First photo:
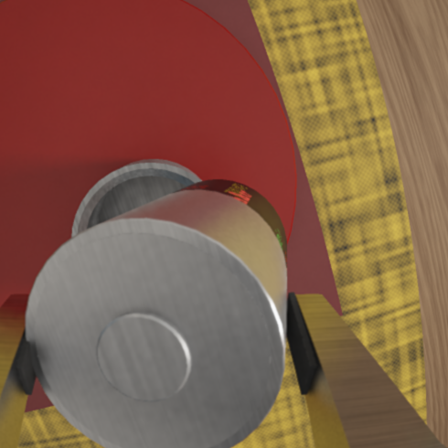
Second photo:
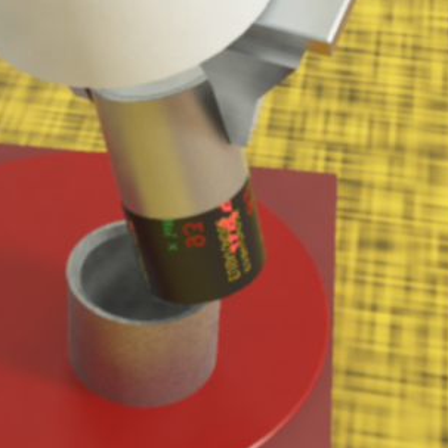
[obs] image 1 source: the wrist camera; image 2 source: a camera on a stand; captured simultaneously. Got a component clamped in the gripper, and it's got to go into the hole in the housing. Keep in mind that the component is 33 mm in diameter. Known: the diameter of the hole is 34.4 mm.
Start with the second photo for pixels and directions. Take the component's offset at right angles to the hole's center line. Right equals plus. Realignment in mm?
-15.5 mm
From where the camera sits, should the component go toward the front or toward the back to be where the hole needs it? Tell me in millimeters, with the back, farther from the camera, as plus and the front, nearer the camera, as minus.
+6.0 mm
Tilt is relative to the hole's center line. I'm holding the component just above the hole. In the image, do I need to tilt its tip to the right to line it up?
No
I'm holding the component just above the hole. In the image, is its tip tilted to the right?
Yes
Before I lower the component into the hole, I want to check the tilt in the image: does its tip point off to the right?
Yes
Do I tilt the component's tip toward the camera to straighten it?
No.
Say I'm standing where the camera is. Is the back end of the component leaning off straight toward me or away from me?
Away
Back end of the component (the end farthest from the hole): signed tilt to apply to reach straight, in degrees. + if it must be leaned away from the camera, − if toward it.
-6°
